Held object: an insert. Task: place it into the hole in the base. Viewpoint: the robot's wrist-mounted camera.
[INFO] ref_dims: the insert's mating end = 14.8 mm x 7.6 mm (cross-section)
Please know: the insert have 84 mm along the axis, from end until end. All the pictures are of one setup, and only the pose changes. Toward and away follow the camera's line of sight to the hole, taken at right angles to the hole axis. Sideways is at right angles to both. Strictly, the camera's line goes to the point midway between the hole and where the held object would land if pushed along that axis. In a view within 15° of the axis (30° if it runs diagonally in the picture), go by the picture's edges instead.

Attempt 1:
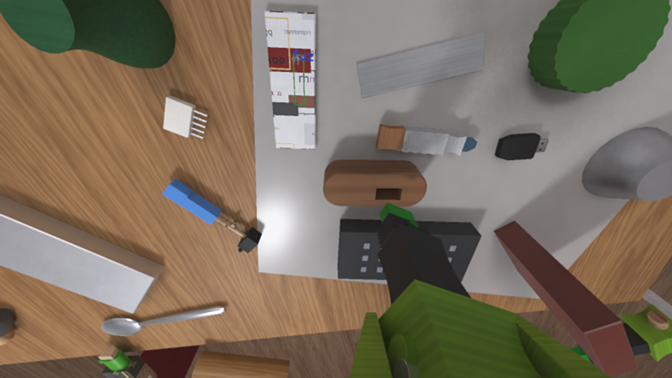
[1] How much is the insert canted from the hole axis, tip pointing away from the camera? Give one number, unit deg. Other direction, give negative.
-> 0
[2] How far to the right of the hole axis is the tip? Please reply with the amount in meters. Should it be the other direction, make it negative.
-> 0.0000
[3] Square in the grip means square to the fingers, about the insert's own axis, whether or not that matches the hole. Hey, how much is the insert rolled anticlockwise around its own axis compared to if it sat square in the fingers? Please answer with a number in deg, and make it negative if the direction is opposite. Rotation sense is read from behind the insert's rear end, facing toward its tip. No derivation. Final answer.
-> -24
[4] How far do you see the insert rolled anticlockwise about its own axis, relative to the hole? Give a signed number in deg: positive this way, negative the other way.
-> -24
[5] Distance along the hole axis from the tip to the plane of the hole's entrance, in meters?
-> 0.0181 m

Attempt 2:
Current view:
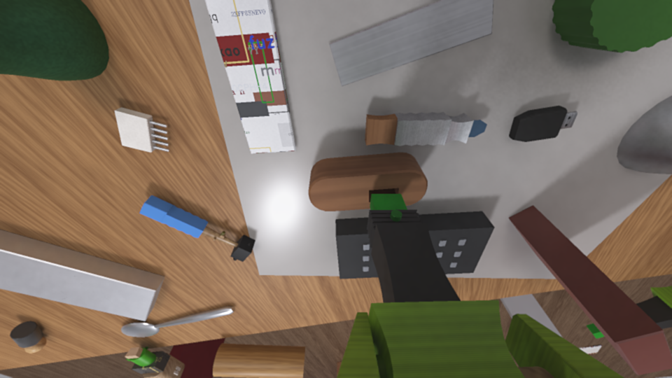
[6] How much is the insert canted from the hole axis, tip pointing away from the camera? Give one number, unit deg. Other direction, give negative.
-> -2
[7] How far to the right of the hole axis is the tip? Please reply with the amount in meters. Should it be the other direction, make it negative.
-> 0.0001
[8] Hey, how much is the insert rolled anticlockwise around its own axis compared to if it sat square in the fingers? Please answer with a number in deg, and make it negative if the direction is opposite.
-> 0
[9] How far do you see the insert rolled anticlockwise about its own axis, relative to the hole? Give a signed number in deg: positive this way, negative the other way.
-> -6
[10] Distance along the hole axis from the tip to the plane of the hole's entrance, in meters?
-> 0.0034 m

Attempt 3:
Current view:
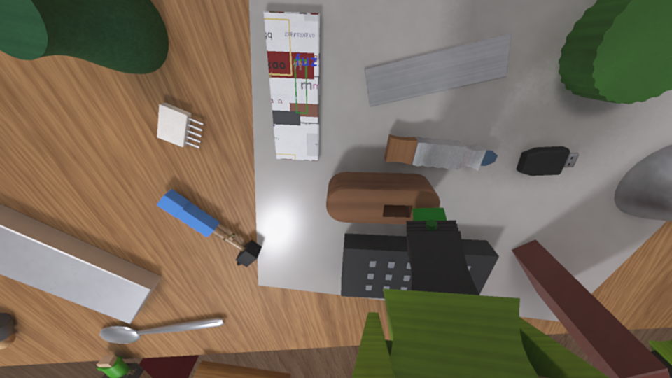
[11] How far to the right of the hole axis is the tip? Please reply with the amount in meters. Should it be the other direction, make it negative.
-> 0.0137
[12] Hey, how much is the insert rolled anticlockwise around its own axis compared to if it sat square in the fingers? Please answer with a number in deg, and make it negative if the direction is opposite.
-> 12
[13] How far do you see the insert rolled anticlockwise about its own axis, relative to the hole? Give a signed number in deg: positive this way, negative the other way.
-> 12
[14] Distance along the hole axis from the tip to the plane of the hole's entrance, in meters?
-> 0.0044 m

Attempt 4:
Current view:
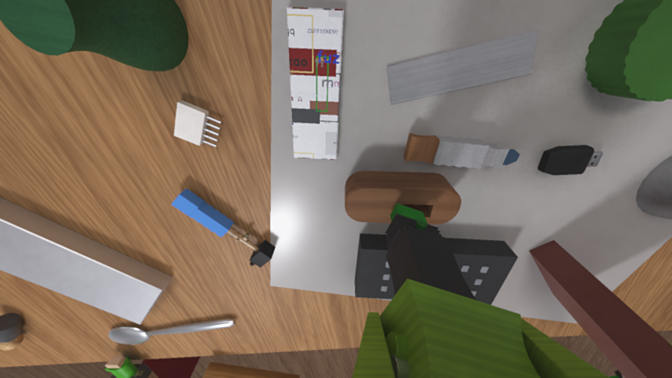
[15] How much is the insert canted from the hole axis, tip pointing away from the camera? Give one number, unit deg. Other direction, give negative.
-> 2
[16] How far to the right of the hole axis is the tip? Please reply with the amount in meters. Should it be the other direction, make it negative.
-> -0.0055
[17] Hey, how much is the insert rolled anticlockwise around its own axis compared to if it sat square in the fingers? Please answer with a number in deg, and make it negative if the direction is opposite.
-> -18
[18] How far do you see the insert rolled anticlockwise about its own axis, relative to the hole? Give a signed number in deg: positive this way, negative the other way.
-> -18
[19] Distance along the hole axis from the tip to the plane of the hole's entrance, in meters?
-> 0.0022 m

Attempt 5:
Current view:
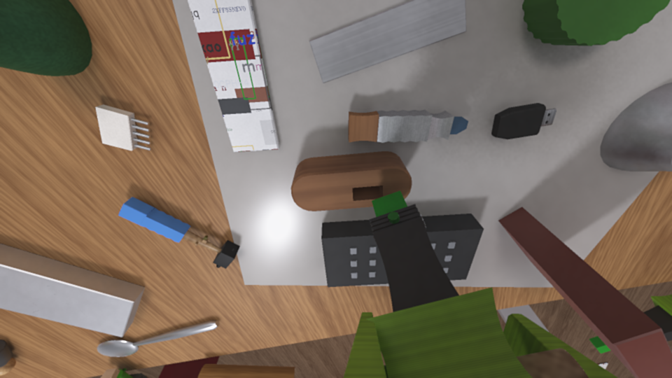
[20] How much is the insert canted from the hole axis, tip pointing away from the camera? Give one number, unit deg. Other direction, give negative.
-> -6
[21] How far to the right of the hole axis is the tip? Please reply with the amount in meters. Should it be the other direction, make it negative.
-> 0.0084
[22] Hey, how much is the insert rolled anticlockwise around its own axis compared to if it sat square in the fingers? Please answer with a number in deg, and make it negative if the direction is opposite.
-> 24
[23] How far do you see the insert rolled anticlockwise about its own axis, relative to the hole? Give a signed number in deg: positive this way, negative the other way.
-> 18
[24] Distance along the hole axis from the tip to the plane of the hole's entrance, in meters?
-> 0.0021 m

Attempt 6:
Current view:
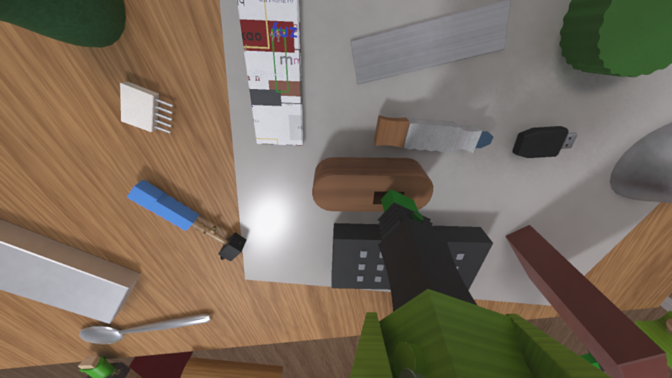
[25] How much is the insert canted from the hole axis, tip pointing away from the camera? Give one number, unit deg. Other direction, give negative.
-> -6
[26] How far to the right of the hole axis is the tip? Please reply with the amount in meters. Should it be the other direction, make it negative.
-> 0.0039
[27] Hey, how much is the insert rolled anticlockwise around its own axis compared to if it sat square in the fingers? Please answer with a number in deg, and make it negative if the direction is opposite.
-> -29
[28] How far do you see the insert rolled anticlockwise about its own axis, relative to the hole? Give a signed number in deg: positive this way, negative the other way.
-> -29
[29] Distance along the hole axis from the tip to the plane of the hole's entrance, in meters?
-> 0.0009 m

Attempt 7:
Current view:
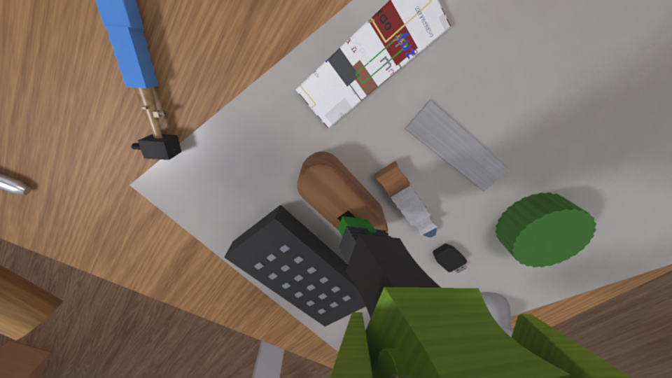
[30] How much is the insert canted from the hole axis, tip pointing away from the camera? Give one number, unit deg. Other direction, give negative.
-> 4
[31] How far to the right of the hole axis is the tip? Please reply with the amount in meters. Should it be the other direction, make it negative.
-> 0.0005
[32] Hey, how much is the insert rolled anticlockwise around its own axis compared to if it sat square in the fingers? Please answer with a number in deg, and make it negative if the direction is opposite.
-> -16
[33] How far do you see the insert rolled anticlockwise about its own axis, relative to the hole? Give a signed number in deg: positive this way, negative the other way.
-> 32
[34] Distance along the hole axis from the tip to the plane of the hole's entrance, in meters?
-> 0.0030 m
